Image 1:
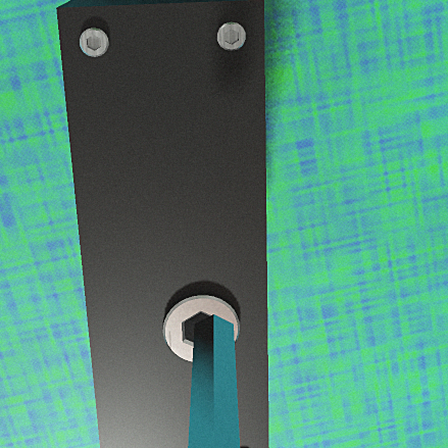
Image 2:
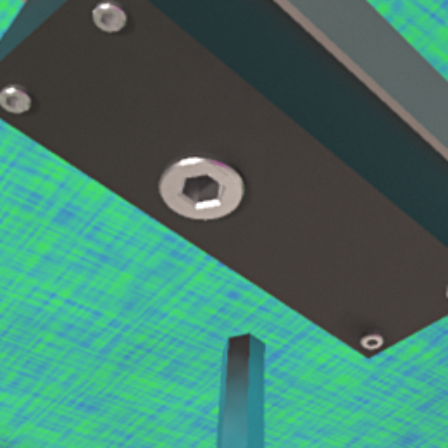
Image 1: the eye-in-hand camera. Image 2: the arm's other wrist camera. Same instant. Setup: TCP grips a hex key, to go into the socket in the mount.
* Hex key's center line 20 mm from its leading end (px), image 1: (214, 433)
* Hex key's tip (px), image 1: (214, 332)
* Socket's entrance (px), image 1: (201, 330)
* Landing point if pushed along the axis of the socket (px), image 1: (204, 263)
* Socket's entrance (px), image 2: (201, 191)
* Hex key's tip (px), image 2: (243, 344)
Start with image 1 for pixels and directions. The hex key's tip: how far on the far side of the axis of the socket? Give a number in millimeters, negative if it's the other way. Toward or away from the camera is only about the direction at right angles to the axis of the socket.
-13
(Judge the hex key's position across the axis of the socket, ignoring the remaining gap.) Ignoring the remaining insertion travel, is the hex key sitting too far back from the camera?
No.
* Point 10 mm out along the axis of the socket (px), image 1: (205, 364)
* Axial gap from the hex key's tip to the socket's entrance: 21 mm
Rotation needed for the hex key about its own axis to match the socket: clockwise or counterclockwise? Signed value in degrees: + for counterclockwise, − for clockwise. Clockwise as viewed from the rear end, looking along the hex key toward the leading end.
2
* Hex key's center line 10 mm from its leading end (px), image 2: (241, 408)
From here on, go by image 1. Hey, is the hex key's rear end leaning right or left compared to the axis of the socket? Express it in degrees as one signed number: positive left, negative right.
4
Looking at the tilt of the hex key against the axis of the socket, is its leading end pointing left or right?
Right
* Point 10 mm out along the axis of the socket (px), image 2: (192, 238)
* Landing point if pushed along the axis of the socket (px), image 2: (254, 234)
